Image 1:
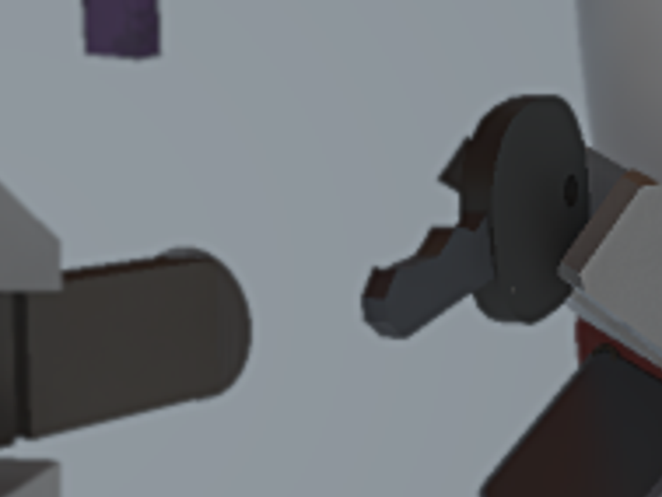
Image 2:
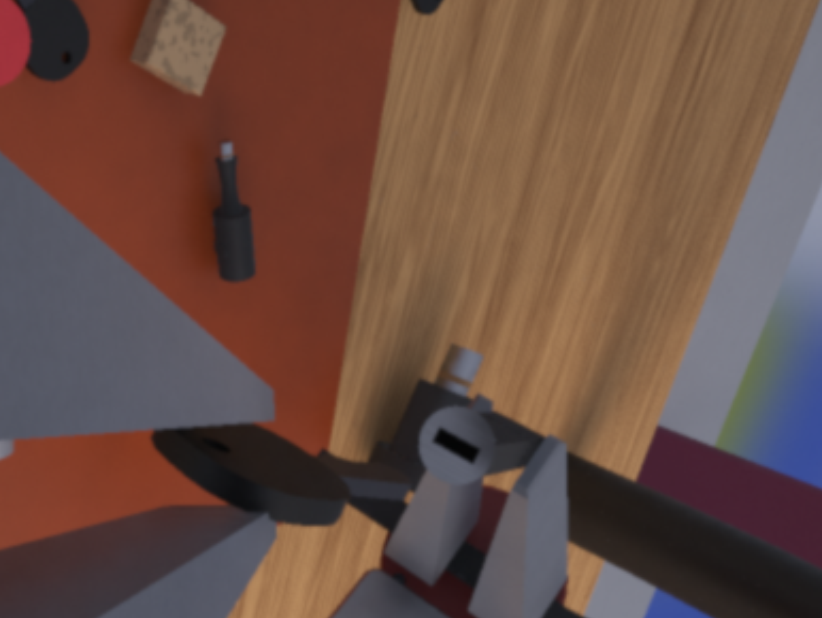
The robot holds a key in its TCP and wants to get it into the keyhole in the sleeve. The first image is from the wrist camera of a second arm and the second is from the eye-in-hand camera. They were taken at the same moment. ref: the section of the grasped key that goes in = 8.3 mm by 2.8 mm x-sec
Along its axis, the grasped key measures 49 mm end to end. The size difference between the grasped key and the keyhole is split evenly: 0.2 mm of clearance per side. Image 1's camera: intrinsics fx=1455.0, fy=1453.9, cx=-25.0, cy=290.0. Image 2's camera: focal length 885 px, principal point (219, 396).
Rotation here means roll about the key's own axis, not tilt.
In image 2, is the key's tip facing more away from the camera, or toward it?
away

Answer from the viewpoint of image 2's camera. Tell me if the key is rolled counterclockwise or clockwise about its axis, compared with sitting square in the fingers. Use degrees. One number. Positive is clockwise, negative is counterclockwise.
27

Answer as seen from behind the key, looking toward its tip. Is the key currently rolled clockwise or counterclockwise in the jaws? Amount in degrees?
clockwise, 27°
